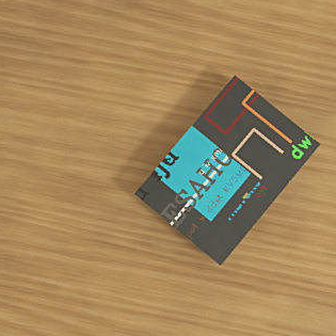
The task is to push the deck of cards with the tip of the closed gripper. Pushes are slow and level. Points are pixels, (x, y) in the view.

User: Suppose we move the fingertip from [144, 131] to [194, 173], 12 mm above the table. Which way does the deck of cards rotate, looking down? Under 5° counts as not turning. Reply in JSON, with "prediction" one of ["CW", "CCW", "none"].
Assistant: {"prediction": "CCW"}
